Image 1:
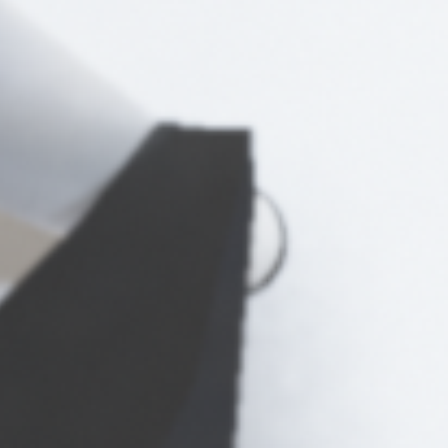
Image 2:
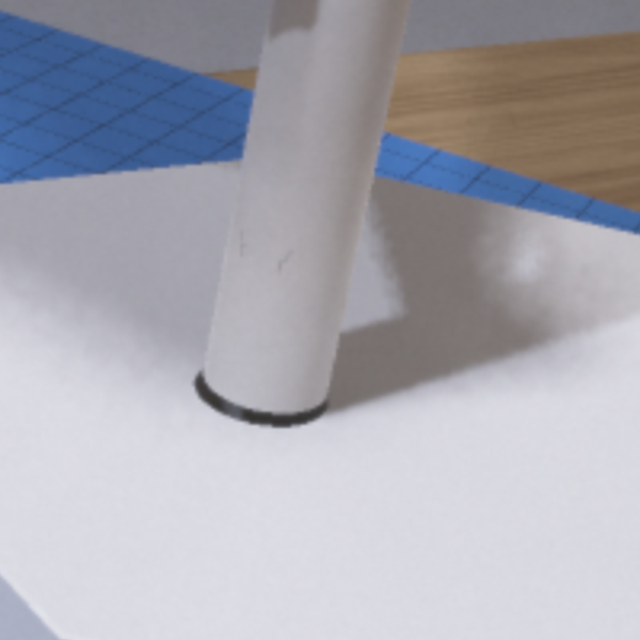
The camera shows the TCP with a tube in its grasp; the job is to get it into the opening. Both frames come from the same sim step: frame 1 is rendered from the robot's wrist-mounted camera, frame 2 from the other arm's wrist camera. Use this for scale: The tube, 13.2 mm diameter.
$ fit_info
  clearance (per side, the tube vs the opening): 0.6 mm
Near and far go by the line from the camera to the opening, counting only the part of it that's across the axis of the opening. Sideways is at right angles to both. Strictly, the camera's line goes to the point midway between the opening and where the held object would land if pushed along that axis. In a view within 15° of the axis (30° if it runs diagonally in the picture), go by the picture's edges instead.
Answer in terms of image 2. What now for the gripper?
It's lined up and straight, so slide it straight in.
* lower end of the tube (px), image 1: (224, 237)
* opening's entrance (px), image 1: (227, 241)
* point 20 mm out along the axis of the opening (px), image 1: (181, 216)
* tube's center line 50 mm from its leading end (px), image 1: (80, 157)
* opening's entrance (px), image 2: (261, 392)
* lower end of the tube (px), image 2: (265, 381)
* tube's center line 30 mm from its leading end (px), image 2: (317, 119)
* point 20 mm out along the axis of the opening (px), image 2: (295, 222)
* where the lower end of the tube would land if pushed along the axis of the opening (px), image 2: (263, 393)
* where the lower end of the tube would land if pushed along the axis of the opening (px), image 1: (227, 238)
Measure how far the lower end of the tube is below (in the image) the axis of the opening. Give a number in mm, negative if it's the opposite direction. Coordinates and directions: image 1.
-0.2
